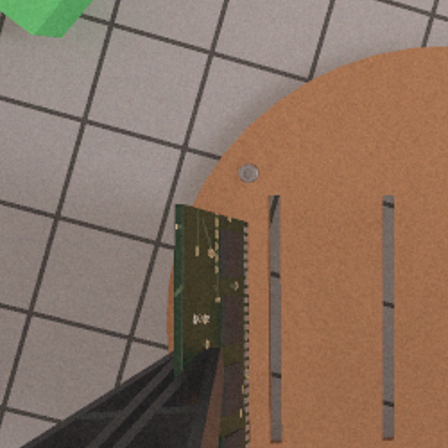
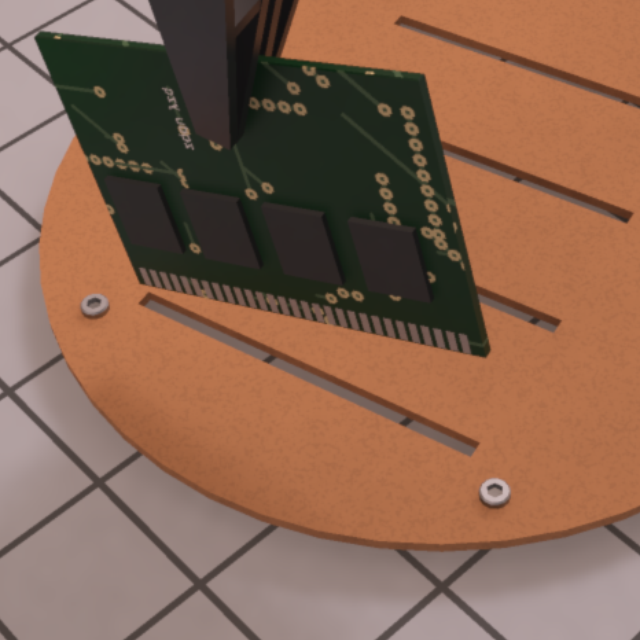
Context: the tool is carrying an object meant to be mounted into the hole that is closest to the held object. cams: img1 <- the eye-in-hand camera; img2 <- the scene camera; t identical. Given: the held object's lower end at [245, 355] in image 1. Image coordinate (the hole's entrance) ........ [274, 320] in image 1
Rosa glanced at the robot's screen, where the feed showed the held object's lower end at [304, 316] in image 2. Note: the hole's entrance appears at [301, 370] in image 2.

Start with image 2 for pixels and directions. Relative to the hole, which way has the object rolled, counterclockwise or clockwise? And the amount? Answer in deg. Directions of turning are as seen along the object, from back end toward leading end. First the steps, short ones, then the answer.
Across its leading end, its midline runs from [148, 282] to [482, 353]
Matched to the hole, that would run from [154, 275] to [476, 362]
So it's rolled about 3° counterclockwise
So: counterclockwise, 3°

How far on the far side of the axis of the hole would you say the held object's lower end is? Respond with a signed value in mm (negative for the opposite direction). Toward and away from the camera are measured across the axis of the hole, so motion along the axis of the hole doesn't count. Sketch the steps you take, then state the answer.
Image 2: leading end at [304, 316], hole at [301, 370]
Image 1: leading end at [245, 355], hole at [274, 320]
Let g be the gap along the axis, d the offset away from image 2's camera, and s the offset to the right in image 2
s ≈ 1.4 mm
In image 2 it looks 7.8 mm out along the axis: 0.63 g + 0.78 d = 7.8
In image 1 it looks 9.8 mm out along the axis: 0.34 g - 0.93 d + 0.15 s = 9.8
Solving: g = 17.3 mm, d = -4.0 mm
So: -4.0

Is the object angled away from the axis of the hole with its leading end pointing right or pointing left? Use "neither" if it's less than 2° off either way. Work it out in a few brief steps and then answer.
Leading end at [304, 316]
30 mm back along its center line: [248, 154]
If it were straight, that would be at [288, 168]
The difference has a component of 37.6 px left
At about 7.5 px/mm, that's 37.6 / 7.5 = 5.0 mm
Its back end leans asin(5.0 / 30) = 10° that way, so its leading end points right
So: right

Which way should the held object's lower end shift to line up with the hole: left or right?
left

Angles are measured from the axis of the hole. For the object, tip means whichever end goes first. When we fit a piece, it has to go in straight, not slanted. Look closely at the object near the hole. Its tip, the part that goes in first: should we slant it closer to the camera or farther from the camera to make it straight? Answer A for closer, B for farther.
B

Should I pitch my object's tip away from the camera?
Yes.

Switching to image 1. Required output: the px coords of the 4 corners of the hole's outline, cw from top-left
[267, 195], [280, 195], [281, 443], [269, 443]

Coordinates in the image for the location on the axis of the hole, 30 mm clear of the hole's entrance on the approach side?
[240, 356]

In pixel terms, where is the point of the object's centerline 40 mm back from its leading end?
[189, 372]

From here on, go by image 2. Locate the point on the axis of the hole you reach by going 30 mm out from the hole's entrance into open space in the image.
[285, 239]

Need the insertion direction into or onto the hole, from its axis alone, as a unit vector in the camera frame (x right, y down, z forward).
[0.04, 0.67, 0.74]

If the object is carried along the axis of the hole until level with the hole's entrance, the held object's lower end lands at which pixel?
[312, 388]

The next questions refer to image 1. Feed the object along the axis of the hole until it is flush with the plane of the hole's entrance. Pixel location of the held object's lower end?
[265, 334]

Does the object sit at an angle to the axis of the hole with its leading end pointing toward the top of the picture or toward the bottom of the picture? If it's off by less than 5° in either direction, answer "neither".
down

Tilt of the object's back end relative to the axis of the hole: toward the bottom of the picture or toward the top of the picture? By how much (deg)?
up, 13°
